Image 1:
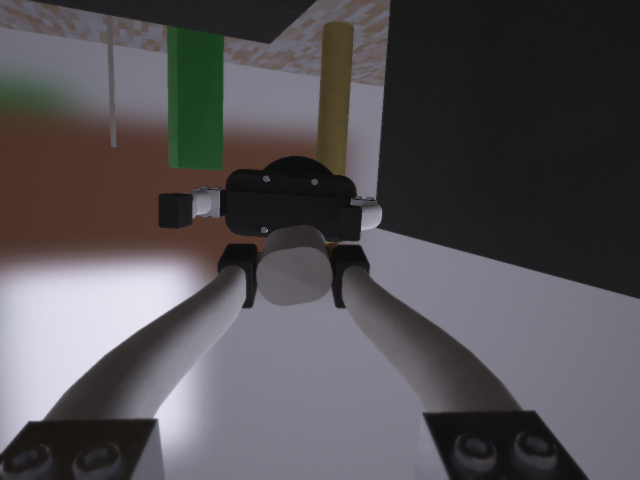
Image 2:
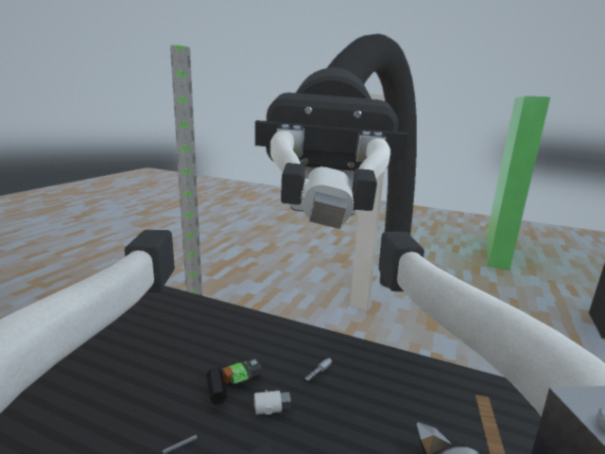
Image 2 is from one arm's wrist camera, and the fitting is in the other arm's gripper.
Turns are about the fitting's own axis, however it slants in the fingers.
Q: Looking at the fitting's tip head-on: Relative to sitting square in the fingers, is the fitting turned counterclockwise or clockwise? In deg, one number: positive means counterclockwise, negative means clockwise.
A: -10
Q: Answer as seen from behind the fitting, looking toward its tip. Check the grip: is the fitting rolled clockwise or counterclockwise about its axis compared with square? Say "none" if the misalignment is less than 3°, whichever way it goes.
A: Counterclockwise
